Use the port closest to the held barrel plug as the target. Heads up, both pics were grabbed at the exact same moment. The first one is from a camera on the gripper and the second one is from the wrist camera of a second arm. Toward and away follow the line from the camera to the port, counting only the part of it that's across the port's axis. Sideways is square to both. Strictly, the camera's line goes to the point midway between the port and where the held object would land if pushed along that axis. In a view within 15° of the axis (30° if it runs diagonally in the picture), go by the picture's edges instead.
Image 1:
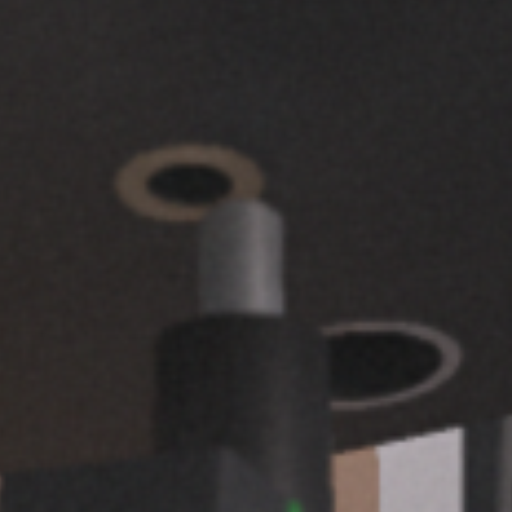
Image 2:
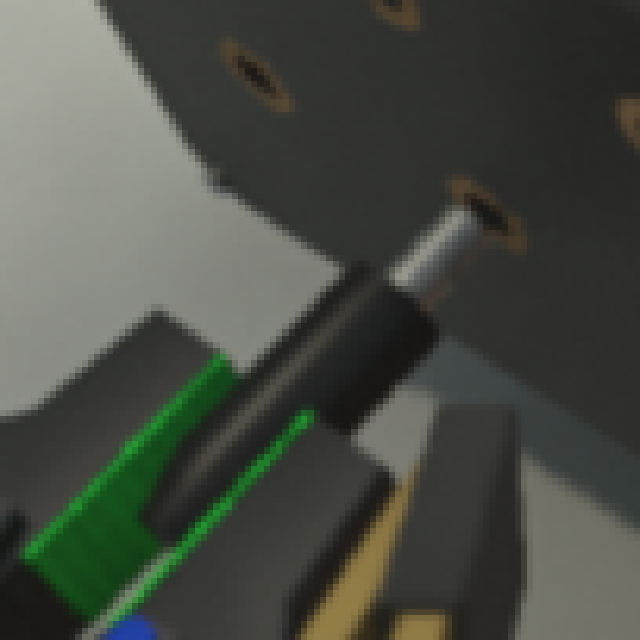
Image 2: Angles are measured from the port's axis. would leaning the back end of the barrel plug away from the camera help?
no

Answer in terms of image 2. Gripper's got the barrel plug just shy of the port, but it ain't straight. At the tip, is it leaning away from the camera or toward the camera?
Toward

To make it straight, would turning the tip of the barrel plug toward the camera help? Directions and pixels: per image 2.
No

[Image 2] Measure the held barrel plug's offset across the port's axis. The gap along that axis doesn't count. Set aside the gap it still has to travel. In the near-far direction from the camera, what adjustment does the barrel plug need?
Move it farther from the camera.

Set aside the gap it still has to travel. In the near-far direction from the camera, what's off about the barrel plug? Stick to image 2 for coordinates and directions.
It's too near the camera.
